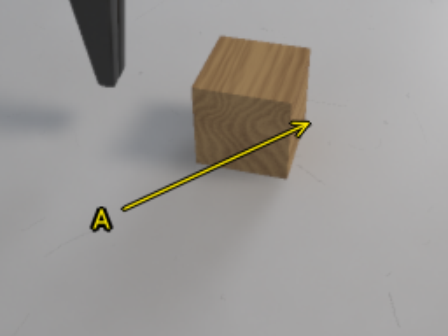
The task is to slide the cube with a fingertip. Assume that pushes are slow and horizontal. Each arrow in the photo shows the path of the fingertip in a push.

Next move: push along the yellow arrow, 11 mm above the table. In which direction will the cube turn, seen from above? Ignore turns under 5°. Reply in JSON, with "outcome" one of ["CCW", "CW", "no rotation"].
{"outcome": "CCW"}
